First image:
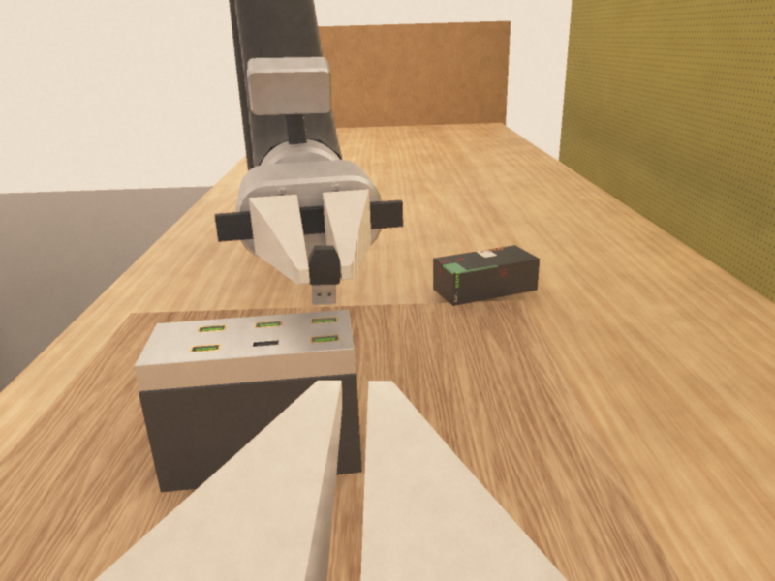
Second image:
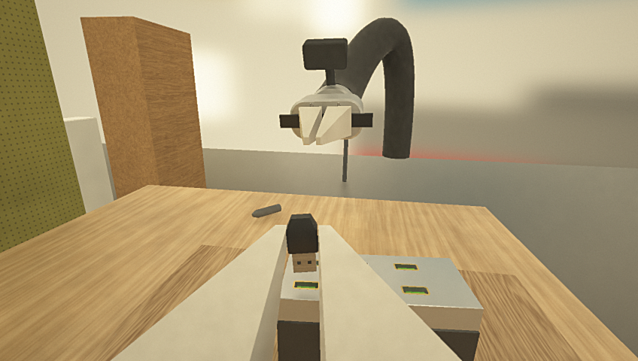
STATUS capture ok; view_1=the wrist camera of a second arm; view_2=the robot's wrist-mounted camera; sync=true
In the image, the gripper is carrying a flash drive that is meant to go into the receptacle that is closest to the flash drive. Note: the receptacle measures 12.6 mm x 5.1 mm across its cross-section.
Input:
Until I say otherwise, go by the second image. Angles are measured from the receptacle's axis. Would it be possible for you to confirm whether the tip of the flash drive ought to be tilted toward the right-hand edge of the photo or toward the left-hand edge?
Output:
It ought to be tilted toward the left-hand edge.
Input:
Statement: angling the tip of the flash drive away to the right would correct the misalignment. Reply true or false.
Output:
false
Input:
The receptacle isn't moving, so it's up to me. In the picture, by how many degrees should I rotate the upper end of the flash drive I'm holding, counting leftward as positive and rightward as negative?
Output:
-4°
